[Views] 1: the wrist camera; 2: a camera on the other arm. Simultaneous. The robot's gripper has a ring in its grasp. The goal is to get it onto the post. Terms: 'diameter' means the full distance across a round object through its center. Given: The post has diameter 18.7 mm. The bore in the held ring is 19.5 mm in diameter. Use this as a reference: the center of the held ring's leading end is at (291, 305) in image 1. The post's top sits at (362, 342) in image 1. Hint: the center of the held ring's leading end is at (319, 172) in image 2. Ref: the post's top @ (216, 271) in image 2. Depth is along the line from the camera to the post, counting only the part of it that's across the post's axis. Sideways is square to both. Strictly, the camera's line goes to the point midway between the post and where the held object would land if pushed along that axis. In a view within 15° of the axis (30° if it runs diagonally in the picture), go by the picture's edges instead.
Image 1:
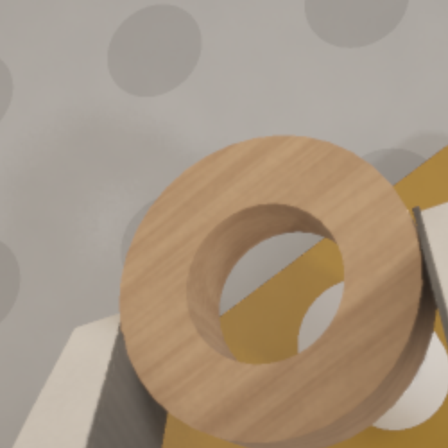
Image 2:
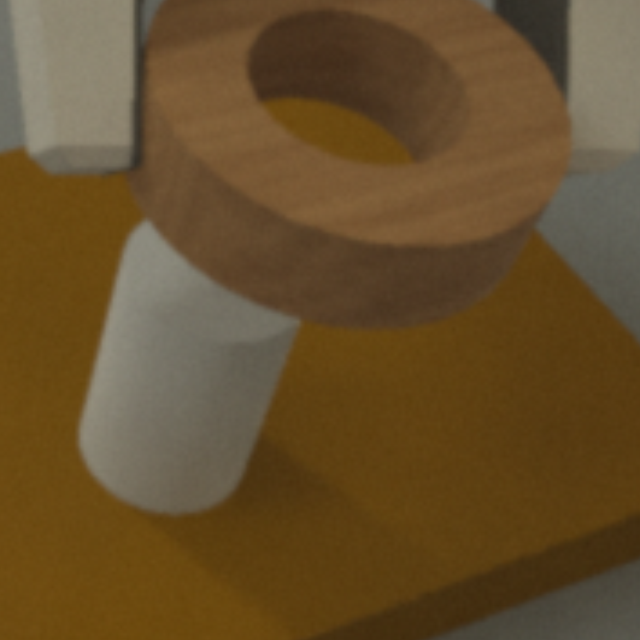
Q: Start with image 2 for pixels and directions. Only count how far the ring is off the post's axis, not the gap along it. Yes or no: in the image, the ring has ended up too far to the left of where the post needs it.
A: No
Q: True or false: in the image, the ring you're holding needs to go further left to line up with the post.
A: True
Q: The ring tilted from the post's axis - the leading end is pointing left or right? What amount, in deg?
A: Left, 3 deg
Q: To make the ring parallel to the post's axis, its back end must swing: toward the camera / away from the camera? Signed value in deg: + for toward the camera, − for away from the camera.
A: -1
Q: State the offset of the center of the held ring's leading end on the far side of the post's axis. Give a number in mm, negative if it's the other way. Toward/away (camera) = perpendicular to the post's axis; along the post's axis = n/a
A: -1
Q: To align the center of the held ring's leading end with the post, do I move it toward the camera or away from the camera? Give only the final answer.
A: Away
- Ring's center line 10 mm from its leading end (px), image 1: (265, 283)
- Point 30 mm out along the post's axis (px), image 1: (311, 292)
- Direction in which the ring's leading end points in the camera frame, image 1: [0.30, 0.28, 0.91]
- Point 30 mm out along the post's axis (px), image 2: (292, 31)
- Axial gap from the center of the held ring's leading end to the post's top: 17 mm
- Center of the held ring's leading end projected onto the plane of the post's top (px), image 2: (275, 296)
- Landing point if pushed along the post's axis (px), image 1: (320, 331)
